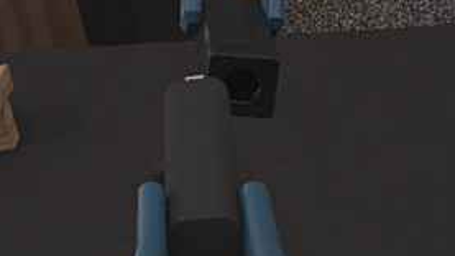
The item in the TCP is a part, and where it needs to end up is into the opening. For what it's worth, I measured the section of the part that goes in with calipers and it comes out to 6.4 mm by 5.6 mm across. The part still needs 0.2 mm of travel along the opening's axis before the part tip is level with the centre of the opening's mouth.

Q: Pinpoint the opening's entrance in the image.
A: [241, 86]
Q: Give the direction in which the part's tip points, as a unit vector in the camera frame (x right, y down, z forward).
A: [0.02, -0.25, 0.97]
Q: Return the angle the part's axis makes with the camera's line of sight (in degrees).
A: 23
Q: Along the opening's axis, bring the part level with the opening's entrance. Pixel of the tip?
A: [196, 89]
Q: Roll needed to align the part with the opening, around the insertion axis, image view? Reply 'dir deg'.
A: cw 13
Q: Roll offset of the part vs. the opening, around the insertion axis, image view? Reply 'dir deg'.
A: ccw 13
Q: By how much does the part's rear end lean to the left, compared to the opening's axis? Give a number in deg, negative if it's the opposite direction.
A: +1
